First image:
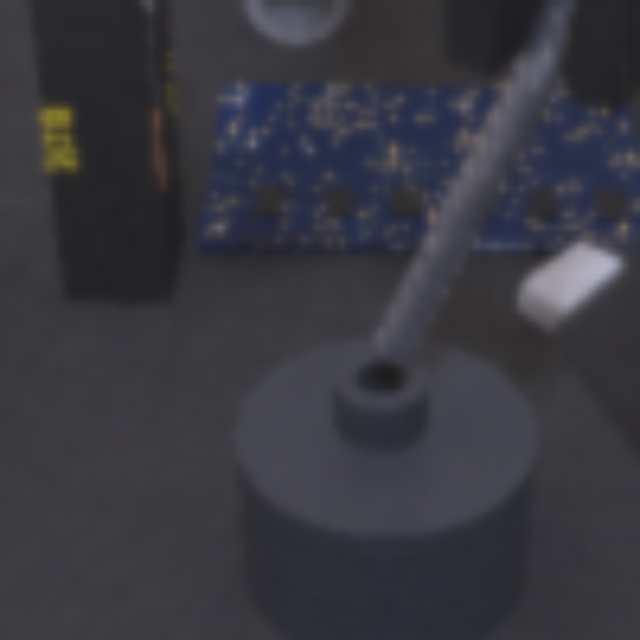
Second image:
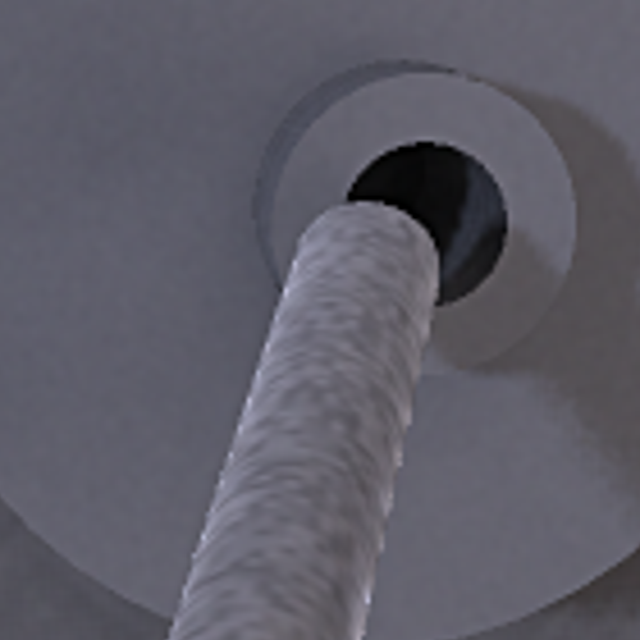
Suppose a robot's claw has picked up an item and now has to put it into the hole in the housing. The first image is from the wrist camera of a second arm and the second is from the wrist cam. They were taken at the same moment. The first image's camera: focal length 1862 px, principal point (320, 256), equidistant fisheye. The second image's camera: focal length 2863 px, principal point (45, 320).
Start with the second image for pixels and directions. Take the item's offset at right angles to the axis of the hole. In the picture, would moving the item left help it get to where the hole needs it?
No
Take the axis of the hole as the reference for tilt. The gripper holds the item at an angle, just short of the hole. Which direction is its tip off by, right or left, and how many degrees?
Right, 13 degrees
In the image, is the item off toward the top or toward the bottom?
Bottom
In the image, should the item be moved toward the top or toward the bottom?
Top
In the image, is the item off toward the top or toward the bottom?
Bottom
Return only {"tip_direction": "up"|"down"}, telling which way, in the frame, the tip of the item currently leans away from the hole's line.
{"tip_direction": "up"}
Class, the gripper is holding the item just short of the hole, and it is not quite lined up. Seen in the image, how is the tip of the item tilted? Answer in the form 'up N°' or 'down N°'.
up 16°
